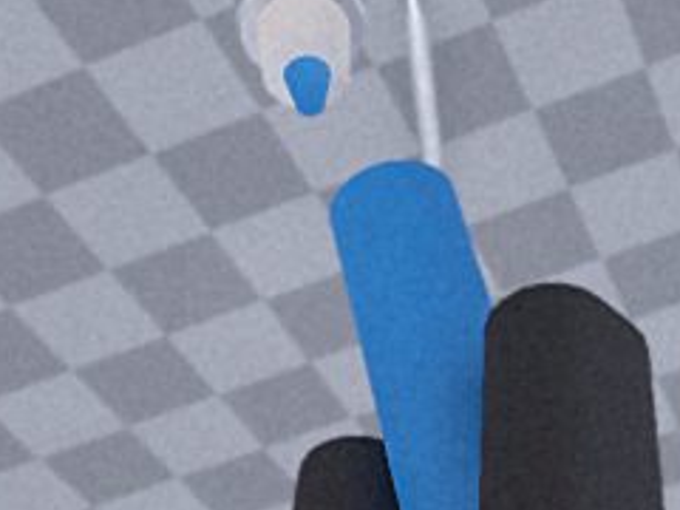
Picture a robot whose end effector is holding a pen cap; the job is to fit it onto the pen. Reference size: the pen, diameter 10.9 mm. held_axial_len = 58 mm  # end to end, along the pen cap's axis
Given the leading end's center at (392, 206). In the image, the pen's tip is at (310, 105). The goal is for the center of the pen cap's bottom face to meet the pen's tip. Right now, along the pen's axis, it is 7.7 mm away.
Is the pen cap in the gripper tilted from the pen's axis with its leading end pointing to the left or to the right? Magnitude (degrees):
Left, 6°

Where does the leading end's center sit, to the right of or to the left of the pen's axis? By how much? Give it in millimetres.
Right, 7.7 mm

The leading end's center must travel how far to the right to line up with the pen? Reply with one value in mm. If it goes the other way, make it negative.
-7.7

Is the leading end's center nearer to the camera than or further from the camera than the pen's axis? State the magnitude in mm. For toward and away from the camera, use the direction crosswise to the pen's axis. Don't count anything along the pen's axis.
Further, 9.3 mm

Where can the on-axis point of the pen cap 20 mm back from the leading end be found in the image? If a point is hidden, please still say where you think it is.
(430, 337)

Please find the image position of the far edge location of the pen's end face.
(312, 116)

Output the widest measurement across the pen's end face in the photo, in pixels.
29 px

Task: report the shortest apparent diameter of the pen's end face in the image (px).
23 px

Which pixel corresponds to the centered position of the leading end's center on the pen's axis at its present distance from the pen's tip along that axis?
(315, 152)

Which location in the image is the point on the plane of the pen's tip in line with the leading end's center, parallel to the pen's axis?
(386, 160)

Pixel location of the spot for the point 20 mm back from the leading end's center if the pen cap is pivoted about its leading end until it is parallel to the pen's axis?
(411, 338)
